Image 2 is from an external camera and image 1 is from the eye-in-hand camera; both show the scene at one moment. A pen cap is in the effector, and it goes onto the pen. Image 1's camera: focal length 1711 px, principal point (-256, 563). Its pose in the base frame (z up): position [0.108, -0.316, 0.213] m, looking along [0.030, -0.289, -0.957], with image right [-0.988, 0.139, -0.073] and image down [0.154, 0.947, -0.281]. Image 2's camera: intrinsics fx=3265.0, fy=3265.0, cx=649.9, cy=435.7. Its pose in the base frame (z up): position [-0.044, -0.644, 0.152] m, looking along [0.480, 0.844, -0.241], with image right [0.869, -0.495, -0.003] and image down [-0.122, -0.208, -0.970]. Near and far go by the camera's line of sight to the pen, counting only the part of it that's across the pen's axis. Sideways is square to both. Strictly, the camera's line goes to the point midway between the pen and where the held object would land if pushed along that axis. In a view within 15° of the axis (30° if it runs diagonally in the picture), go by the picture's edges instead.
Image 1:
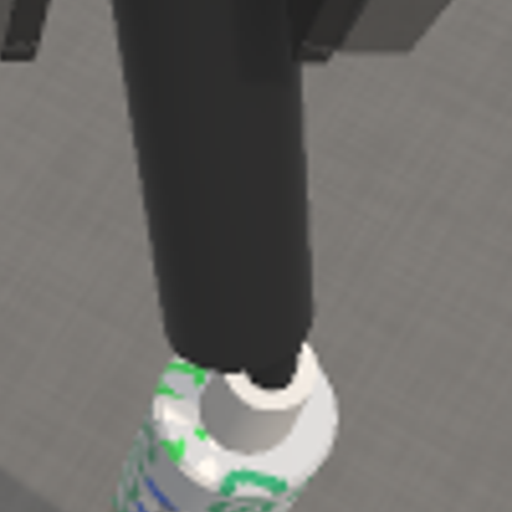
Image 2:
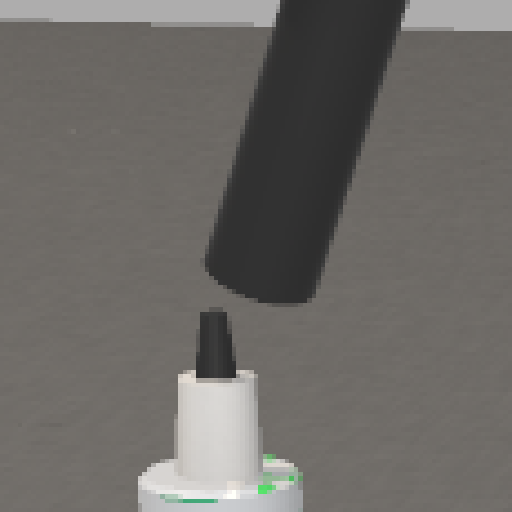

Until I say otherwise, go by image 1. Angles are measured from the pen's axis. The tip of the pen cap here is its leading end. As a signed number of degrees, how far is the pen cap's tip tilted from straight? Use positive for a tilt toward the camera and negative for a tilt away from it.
+8.5°

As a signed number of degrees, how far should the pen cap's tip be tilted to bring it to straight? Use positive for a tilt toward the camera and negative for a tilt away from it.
-8.5°

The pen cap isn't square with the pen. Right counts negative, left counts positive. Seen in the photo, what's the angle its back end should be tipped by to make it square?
-20.1°

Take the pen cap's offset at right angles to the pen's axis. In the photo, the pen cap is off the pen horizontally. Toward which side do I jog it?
The right side

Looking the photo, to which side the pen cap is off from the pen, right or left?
Left
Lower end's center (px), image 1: (237, 318)
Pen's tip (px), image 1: (288, 336)
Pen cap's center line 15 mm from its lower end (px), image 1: (222, 176)
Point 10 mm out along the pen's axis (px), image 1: (320, 279)
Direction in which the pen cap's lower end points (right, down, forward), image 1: [0.30, 0.54, 0.79]
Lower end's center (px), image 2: (259, 278)
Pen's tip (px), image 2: (213, 312)
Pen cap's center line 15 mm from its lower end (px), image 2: (303, 135)
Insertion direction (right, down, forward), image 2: [0.00, 0.97, 0.24]
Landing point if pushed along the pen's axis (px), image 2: (260, 309)
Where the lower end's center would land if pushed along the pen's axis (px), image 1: (230, 334)

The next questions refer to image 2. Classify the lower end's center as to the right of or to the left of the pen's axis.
Right

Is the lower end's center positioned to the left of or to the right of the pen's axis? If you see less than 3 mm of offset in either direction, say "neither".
Right
